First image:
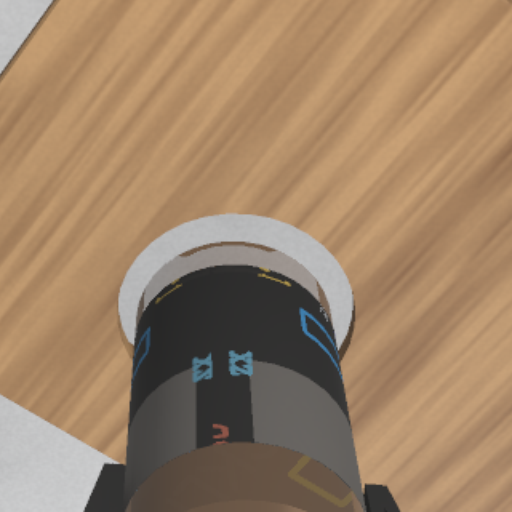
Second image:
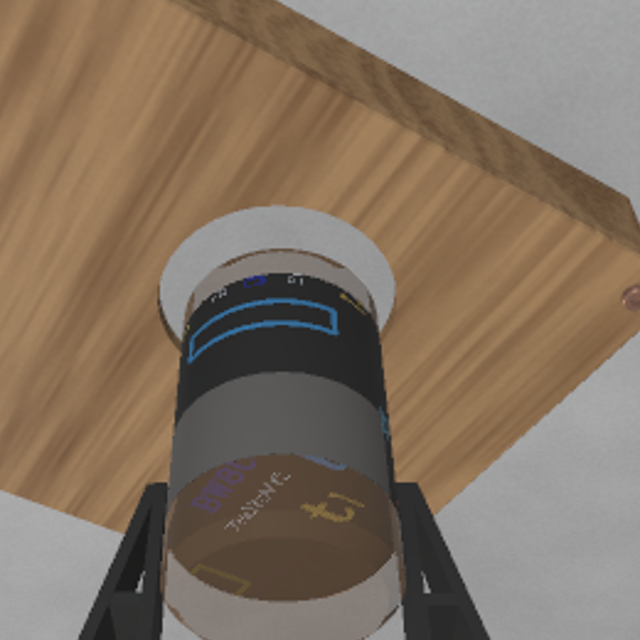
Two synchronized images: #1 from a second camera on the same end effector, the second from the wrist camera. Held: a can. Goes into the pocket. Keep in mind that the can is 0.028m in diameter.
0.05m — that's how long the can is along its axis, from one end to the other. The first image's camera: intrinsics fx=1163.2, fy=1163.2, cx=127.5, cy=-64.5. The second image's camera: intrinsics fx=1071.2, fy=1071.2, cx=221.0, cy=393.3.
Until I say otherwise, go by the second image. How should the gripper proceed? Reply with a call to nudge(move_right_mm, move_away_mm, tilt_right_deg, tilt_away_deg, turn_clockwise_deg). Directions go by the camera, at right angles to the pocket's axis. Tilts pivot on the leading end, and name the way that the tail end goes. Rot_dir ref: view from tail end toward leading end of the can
nudge(-0.5, -1.2, 0, 0, 0)
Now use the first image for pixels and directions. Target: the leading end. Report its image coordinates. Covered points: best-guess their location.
(233, 315)
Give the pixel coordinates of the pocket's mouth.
(235, 316)
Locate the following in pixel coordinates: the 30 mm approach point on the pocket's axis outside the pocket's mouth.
(244, 473)
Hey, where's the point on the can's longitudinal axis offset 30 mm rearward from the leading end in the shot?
(241, 474)
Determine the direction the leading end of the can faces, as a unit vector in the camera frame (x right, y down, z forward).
[0.05, -0.33, 0.94]
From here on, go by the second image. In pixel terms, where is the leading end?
(280, 317)
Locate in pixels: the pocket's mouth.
(276, 305)
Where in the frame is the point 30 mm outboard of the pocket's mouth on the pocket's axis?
(277, 457)
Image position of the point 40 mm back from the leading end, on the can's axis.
(281, 534)
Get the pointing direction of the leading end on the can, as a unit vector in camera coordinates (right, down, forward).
[0.03, -0.70, 0.72]
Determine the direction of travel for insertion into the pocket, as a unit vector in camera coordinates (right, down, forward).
[0.04, -0.70, 0.72]
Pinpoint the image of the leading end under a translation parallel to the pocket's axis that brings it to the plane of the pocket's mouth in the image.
(280, 311)
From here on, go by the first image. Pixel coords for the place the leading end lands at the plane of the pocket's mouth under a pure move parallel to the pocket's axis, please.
(232, 309)
